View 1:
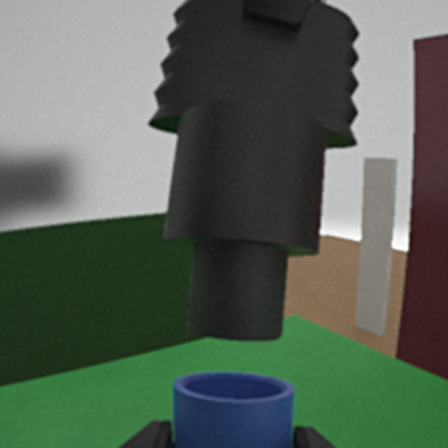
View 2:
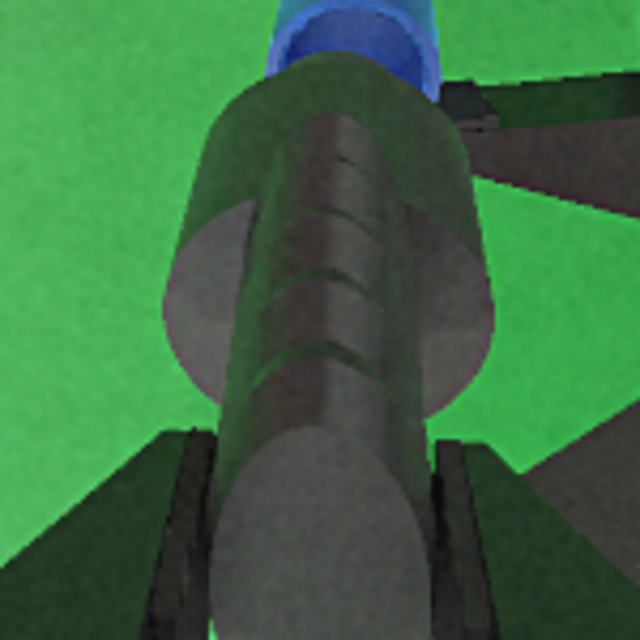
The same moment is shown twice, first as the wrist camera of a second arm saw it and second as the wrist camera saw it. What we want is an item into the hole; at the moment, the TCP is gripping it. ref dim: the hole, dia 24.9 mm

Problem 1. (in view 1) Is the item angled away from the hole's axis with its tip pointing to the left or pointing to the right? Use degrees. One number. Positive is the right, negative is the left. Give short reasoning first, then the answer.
Tip at (234, 334)
50 mm back along its center line: (251, 143)
If it were straight, that would be at (247, 144)
The difference has a component of 4.3 px to the right
At about 3.75 px/mm, that's 4.3 / 3.75 = 1.1 mm
Its tail end leans asin(1.1 / 50) = 1° that way, so its tip points to the left
Answer: -1
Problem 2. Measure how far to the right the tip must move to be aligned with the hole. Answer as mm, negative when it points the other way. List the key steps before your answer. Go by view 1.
Tip at (234, 334), hole at (234, 384)
Gap along the axis ≈ 12.7 mm
Pushed straight in, it lands at (232, 382)
Its miss has a component of 1.2 px to the left
Scale that way ≈ 3.92 px/mm
Offset = 1.2 / 3.92 = 0.3 mm
Answer: 0.3
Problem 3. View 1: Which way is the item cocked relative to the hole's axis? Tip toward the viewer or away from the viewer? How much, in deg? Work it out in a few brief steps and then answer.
Tip at (234, 334)
50 mm back along its center line: (251, 143)
If it were straight, that would be at (247, 144)
The difference has a component of 0.8 px toward the viewer
At about 1.34 px/mm, that's 0.8 / 1.34 = 0.6 mm
Its tail end leans asin(0.6 / 50) = 1° that way, so its tip points away from the viewer
Answer: away, 1°
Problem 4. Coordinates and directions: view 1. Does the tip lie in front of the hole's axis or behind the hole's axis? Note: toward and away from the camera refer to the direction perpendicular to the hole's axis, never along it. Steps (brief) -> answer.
View 1: tip at (234, 334), hole at (234, 384)
View 2: tip at (337, 115), hole at (353, 78)
Let g be the gap along the axis, d the offset away from view 1's camera, and s the offset to the right in view 1
s ≈ -0.3 mm
In view 1 it looks 12.8 mm out along the axis: 0.97 g + 0.25 d = 12.8
In view 2 it looks -2.2 mm across the axis (right is positive): -1.0 d - 0.02 s = -2.2
Solving: g = 12.6 mm, d = 2.2 mm
Answer: behind
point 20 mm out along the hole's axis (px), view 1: (237, 305)
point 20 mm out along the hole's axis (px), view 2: (350, 137)
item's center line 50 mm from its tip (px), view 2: (329, 308)
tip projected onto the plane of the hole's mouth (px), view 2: (340, 79)
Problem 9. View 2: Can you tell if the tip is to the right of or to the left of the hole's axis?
left
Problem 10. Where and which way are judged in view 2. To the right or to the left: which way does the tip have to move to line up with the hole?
right
